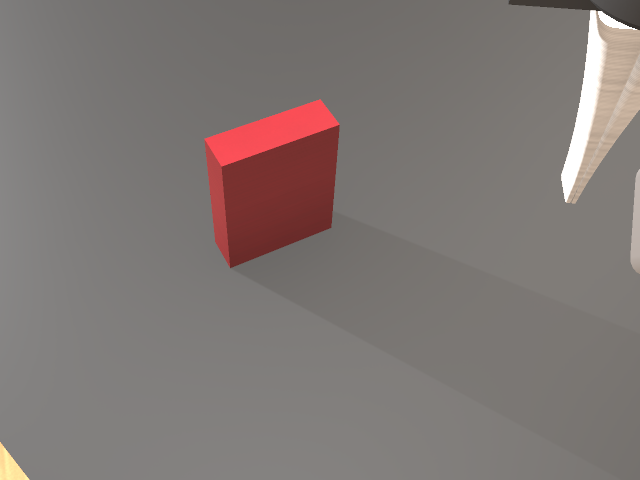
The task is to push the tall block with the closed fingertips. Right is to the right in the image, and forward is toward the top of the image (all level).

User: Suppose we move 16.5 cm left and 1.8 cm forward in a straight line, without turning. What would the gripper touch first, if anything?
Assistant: The tall block
